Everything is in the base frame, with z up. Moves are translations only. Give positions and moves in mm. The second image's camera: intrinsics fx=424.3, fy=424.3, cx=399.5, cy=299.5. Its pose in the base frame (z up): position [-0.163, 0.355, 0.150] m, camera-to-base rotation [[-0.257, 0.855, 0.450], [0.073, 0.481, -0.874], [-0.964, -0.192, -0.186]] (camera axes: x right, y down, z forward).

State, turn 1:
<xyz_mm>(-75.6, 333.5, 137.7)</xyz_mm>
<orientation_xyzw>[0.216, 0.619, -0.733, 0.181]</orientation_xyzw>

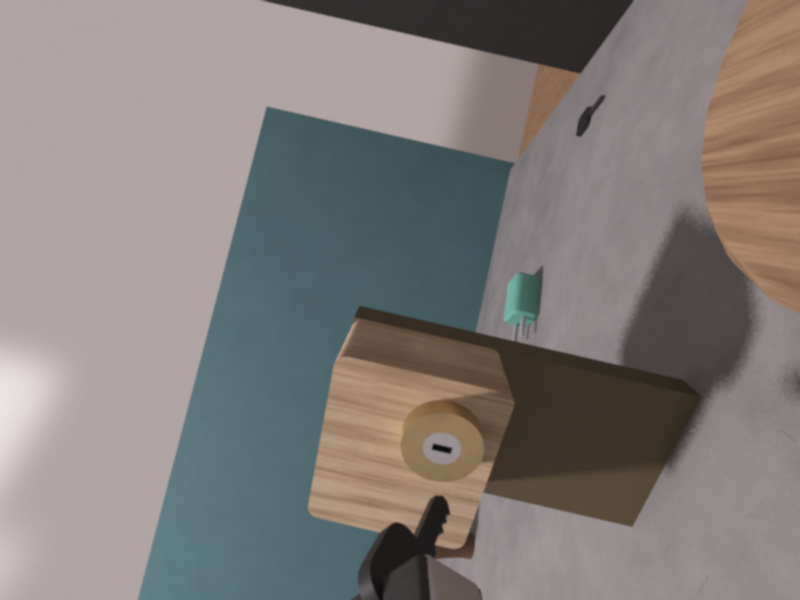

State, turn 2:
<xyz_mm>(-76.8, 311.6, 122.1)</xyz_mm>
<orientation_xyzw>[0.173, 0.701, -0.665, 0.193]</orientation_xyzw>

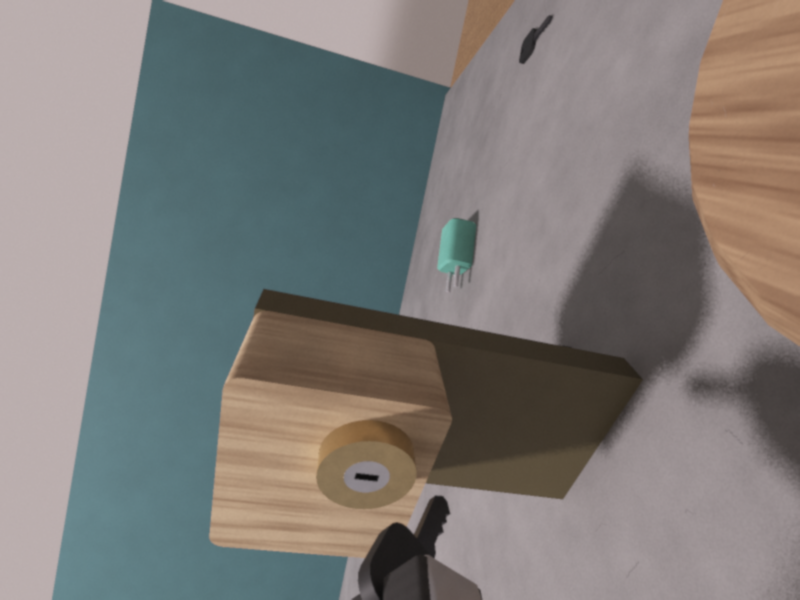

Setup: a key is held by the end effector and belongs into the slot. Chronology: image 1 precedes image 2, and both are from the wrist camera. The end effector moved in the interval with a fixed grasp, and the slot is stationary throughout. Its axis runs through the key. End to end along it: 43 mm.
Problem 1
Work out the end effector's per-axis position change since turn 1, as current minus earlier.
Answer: (-1.2, -21.9, -15.6)
